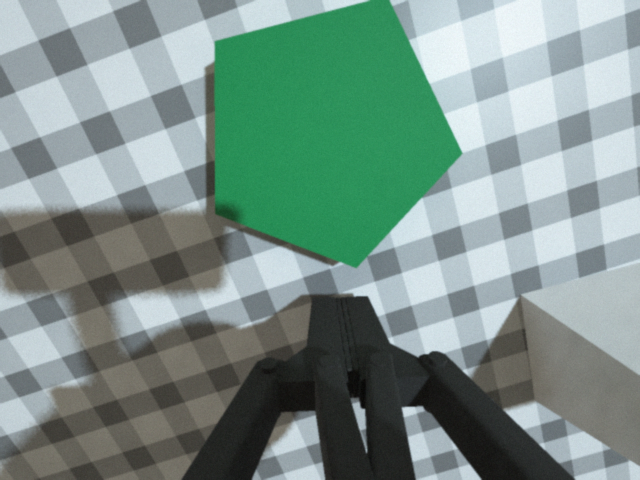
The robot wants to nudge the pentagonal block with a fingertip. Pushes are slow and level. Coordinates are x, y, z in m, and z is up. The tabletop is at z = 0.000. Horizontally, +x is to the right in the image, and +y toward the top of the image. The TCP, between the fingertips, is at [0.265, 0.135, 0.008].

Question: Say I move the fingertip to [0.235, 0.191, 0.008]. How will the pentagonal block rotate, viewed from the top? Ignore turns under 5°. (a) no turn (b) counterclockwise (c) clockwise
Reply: c

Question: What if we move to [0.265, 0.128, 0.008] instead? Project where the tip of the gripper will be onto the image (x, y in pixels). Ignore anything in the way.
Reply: [339, 326]
